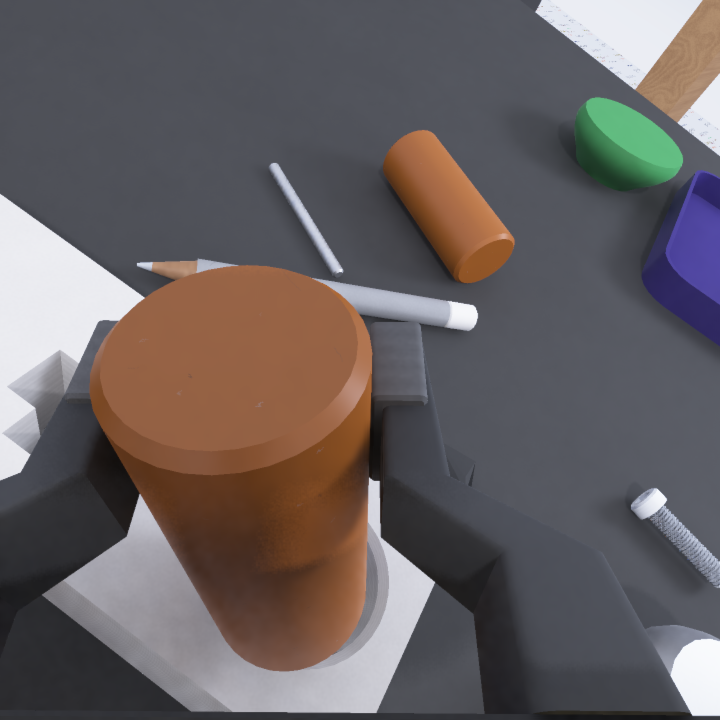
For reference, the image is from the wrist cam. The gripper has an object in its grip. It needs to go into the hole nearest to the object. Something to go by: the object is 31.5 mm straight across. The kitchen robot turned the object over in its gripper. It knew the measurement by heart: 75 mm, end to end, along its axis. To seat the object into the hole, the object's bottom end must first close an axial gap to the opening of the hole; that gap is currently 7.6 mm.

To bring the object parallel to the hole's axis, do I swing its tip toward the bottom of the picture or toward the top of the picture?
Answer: Up
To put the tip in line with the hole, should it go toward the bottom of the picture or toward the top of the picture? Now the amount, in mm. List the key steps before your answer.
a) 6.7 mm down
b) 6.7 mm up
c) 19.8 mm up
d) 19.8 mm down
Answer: Tip at [291, 590], hole at [308, 571]
Gap along the axis ≈ 7.6 mm
Pushed straight in, it lands at [282, 599]
Its miss has a component of 31.1 px toward the bottom of the picture
Scale that way ≈ 4.61 px/mm
Offset = 31.1 / 4.61 = 6.7 mm
Final answer: b
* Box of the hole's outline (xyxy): [228, 496, 380, 658]
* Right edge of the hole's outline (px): [381, 578]
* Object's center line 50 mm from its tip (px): [260, 463]
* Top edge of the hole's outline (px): [312, 497]
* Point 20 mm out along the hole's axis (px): [334, 542]
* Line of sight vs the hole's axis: 22°
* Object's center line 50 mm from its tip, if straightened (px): [376, 498]
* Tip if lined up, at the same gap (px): [317, 560]
